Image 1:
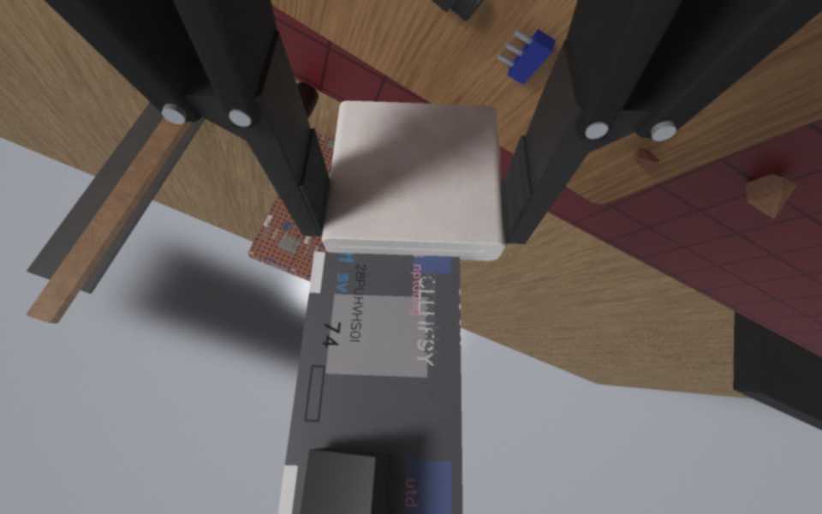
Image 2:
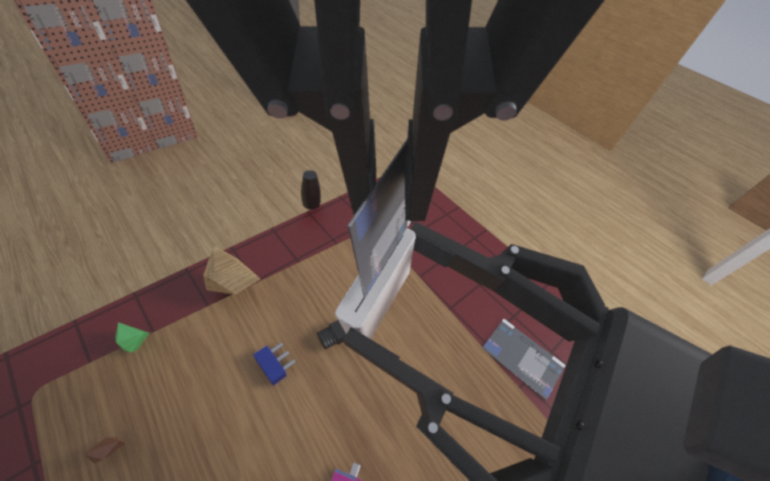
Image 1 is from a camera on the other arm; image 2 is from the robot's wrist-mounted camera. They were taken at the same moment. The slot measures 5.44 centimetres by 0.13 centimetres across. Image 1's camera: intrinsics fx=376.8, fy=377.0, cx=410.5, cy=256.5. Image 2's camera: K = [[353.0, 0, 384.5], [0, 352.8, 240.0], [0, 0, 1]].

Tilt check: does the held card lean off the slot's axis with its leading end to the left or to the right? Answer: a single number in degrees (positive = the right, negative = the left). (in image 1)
0.0
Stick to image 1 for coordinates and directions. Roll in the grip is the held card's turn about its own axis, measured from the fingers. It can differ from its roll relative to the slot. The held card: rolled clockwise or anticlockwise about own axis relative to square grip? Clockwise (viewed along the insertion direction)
Clockwise
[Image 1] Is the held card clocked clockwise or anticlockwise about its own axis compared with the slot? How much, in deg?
Anticlockwise, 0.7°
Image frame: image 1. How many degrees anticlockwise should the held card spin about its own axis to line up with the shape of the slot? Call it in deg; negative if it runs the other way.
-0.7
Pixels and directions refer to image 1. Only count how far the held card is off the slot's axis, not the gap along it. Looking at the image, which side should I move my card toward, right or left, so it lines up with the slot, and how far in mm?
Right, 8.7 mm
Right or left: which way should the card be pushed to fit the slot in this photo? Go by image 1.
It should be pushed to the right.
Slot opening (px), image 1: (410, 248)
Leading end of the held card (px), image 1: (387, 254)
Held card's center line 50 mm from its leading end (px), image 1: (377, 398)
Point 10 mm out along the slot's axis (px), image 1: (409, 274)
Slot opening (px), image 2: (380, 271)
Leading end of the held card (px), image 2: (388, 258)
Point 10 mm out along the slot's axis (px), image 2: (379, 265)
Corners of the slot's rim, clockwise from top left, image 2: (400, 235), (402, 236), (357, 311), (355, 309)
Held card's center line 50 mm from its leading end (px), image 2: (388, 216)
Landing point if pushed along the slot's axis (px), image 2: (388, 259)
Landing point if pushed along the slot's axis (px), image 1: (387, 247)
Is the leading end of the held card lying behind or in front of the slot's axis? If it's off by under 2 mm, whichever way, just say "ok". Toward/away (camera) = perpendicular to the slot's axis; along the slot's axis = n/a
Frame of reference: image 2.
Behind
